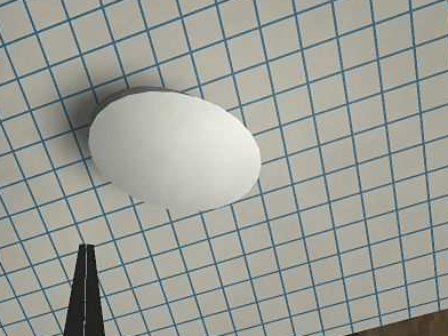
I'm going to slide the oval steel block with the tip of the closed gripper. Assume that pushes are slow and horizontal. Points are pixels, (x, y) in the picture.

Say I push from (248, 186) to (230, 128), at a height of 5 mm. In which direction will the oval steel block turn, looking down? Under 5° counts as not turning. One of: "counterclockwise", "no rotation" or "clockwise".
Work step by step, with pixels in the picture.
In the picture, it goes mostly up.
The center of mass is at (167, 145). Projected to the push's height, it's at (162, 140).
The push's line passes right of the center of mass.
Pushing up, right of the center of mass, turns it counterclockwise.
Answer: counterclockwise
